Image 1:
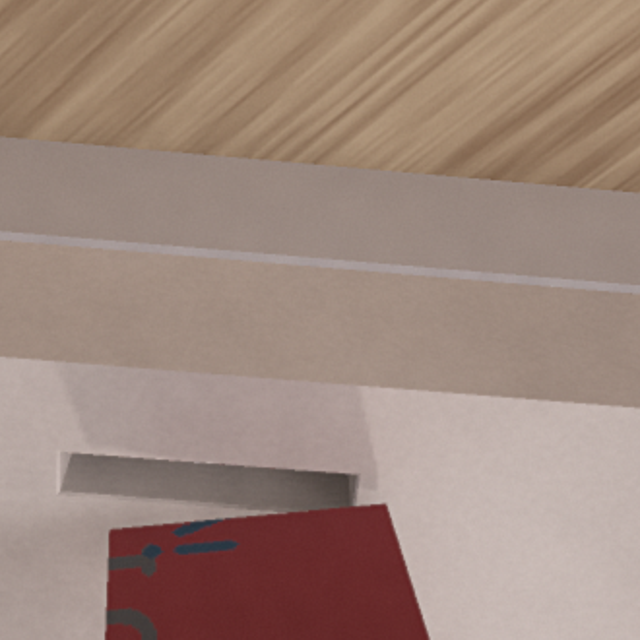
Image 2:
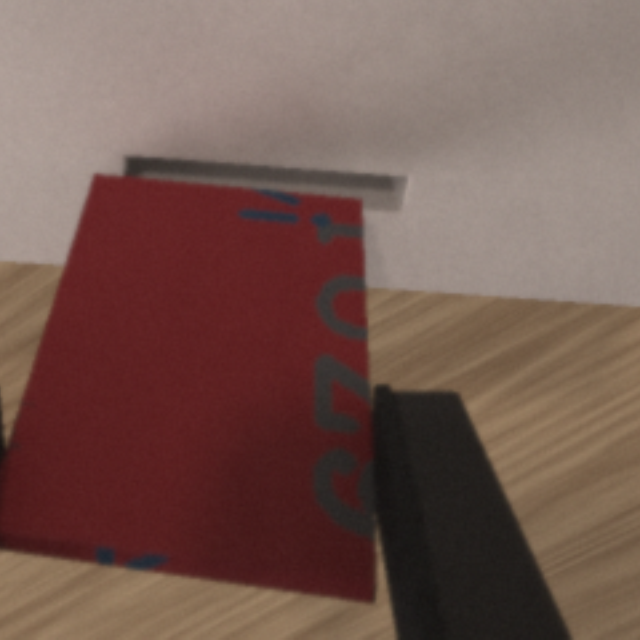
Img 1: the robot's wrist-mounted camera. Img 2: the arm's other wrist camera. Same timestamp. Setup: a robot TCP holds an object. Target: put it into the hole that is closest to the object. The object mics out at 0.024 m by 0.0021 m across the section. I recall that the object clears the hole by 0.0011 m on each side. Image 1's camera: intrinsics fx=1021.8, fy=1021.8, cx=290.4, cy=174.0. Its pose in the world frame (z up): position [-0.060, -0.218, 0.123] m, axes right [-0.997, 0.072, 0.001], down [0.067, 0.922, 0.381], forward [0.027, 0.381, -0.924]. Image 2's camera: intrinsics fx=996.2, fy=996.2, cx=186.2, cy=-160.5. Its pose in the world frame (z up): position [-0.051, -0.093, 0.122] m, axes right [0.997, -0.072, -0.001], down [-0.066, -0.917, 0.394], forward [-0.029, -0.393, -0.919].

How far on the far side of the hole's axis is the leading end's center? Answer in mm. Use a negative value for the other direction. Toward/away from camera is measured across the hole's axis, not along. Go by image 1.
1.5

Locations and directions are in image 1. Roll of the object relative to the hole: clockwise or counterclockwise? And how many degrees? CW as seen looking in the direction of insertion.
Counterclockwise, 5.4°

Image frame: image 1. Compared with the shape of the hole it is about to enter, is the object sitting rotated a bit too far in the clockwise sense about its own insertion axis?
No

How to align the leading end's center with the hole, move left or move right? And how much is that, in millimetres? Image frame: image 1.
Left, 4.0 mm

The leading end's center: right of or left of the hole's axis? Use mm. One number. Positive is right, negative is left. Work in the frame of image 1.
4.0

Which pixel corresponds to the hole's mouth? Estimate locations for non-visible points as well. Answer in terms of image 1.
x=207, y=484

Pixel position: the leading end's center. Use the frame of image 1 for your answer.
x=250, y=523

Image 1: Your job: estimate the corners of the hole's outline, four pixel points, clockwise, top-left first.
x=59, y=453, x=357, y=476, x=351, y=515, x=59, y=493

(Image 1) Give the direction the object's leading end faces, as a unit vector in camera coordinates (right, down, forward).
[-0.13, -0.39, 0.91]

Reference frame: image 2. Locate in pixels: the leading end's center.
x=226, y=193

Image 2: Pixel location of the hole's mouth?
x=266, y=186

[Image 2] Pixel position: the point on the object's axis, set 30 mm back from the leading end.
x=178, y=532

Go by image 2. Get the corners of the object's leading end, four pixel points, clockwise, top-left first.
x=94, y=171, x=362, y=197, x=360, y=215, x=95, y=190

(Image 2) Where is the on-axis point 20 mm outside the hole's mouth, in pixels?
x=285, y=377

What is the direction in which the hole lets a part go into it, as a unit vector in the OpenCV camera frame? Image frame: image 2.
[0.00, -0.39, 0.92]

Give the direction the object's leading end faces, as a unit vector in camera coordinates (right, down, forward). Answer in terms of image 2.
[0.13, -0.38, 0.92]

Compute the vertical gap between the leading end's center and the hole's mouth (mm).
2.9 mm

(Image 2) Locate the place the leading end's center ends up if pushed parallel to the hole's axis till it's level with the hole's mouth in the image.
x=225, y=170

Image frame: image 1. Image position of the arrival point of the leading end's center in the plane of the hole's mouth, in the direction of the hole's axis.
x=251, y=501
